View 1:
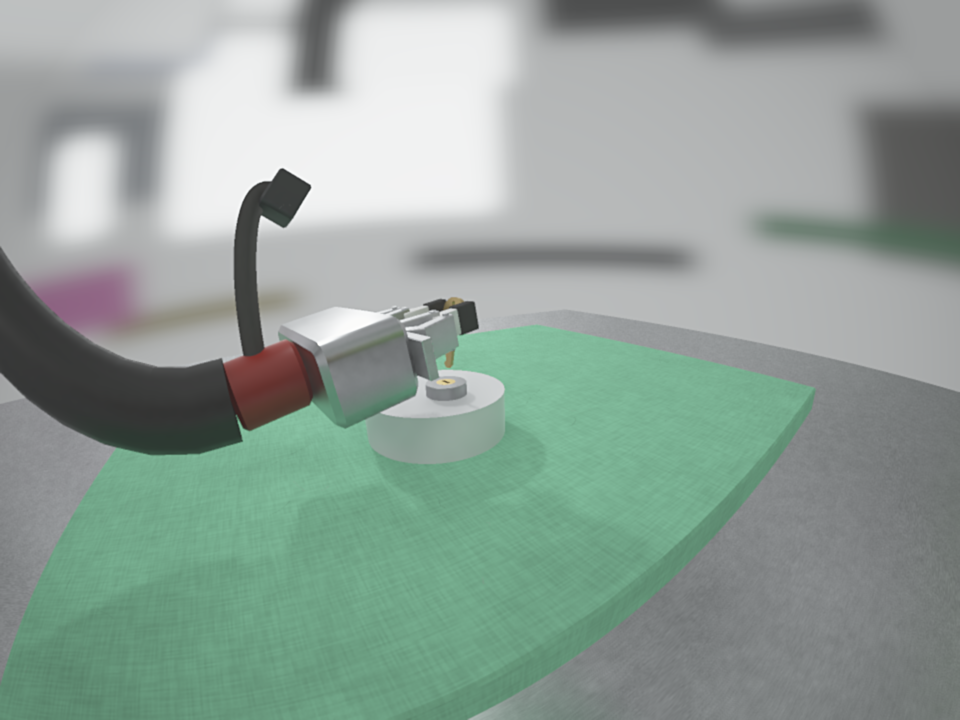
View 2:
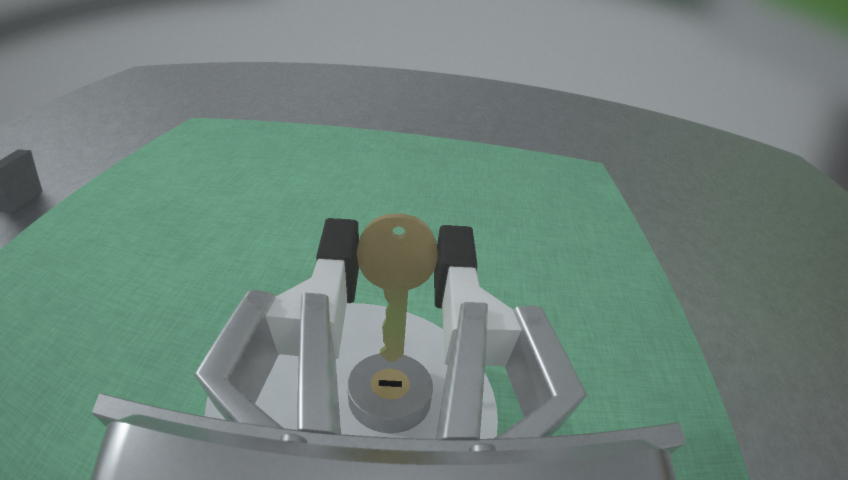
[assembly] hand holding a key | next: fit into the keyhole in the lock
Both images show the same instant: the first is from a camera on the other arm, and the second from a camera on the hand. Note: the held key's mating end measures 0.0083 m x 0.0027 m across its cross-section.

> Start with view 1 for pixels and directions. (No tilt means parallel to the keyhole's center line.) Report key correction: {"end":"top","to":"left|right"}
{"end":"top","to":"left"}
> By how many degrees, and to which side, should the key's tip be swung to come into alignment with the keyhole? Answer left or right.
9 degrees, right
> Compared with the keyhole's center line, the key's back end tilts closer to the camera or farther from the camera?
Farther
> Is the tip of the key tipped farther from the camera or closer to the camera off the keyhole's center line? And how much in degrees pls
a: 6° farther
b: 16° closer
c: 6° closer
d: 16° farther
c
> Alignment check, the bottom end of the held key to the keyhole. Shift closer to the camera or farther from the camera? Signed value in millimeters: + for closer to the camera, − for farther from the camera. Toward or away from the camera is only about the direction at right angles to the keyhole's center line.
1.7
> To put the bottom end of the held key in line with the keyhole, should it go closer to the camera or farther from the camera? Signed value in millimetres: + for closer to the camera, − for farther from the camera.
1.7
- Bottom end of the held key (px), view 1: (448, 367)
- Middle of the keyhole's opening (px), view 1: (445, 381)
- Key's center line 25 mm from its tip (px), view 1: (451, 334)
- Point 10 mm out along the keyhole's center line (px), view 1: (445, 369)
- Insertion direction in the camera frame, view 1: [0.03, 0.97, 0.25]
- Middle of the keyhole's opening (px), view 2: (390, 383)
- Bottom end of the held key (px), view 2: (391, 359)
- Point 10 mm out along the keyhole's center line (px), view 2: (391, 366)
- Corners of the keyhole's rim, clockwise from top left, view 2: (378, 379), (402, 381), (401, 387), (378, 386)
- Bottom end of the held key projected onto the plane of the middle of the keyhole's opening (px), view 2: (390, 377)
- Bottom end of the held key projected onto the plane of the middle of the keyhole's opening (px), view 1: (448, 381)
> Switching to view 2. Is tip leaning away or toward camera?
toward
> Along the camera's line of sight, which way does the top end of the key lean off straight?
Away from the camera
